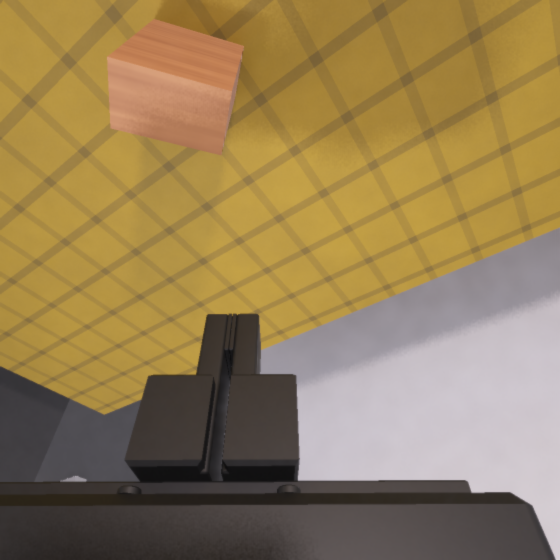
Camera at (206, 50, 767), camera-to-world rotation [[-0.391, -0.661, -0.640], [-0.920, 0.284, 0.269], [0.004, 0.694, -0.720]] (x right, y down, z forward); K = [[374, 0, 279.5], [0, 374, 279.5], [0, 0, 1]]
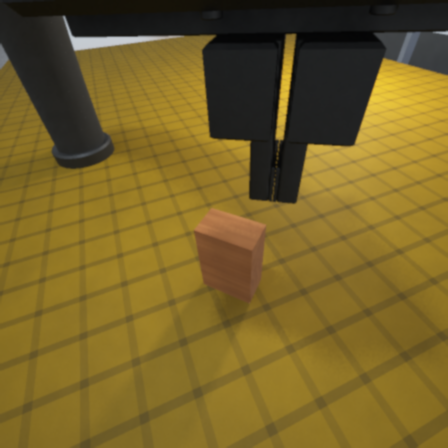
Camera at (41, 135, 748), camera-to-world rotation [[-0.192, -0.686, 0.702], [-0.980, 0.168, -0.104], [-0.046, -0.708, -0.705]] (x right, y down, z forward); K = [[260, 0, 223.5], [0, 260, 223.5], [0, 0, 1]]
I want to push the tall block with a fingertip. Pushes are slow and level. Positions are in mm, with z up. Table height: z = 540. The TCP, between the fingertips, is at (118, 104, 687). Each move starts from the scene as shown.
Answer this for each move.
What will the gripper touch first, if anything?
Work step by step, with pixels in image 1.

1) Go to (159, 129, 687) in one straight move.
Path of the gripper's tip: (235, 332) to (90, 273)
Height above the table: 147 mm to 147 mm
Nothing is in the way.
Answer: Nothing

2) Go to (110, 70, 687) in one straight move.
Path of the gripper's tip: (235, 332) to (335, 320)
Height above the table: 147 mm to 147 mm
Nothing is in the way.
Answer: Nothing
